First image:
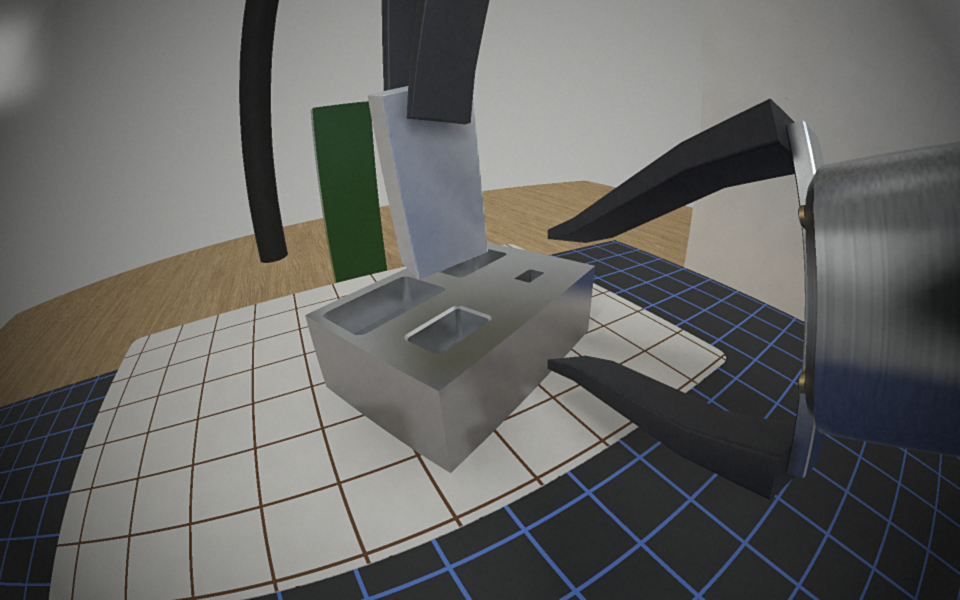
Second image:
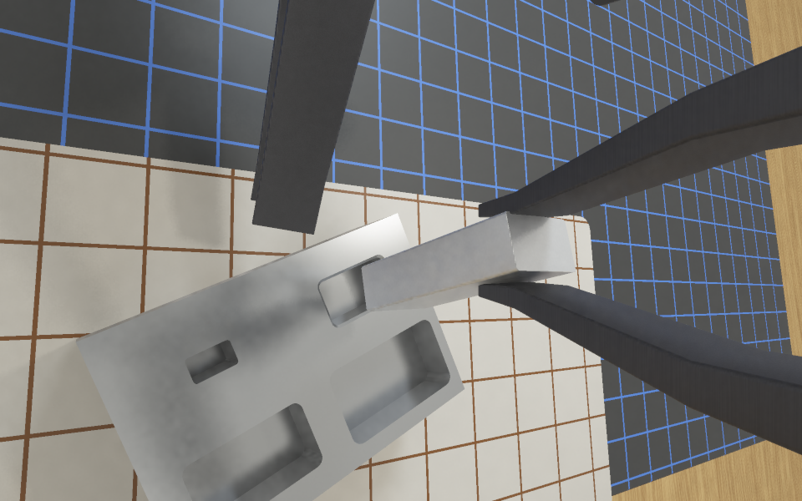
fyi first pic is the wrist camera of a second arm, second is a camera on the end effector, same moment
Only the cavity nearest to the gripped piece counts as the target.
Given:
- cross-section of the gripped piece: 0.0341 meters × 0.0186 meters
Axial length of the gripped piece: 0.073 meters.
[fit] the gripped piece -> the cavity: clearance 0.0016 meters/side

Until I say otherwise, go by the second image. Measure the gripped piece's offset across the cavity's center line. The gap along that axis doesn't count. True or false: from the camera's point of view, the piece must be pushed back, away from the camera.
True
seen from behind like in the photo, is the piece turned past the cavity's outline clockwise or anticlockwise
clockwise
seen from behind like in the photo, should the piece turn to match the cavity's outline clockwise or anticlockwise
anticlockwise
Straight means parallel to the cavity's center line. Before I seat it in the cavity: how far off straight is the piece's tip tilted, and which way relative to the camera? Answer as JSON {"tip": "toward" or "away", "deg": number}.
{"tip": "toward", "deg": 9}
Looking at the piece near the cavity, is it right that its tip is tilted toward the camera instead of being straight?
Yes
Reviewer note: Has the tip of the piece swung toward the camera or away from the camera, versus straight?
The tip has swung 9° toward the camera.
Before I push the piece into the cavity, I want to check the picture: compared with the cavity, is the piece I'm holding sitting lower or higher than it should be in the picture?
lower
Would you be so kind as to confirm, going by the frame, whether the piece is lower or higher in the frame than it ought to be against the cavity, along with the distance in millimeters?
Lower, 1.2 mm
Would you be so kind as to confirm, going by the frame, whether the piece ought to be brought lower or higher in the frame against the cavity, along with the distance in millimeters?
Higher, 1.2 mm
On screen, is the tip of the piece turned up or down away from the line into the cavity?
down
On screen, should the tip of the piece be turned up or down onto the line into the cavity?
up
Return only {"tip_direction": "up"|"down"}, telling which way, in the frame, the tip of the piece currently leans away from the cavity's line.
{"tip_direction": "down"}
